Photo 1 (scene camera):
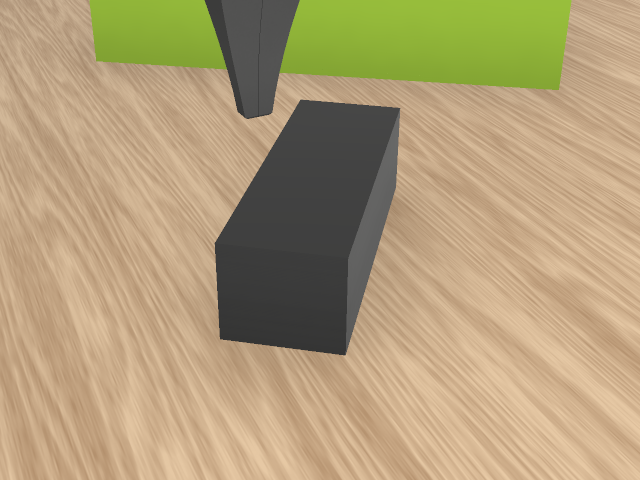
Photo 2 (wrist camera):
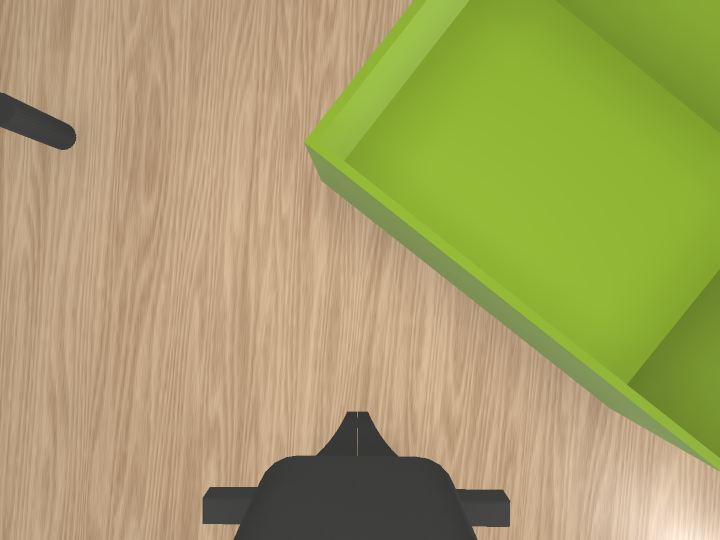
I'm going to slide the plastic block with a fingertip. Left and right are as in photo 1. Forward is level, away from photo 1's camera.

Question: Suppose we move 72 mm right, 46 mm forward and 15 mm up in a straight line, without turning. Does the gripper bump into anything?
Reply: No
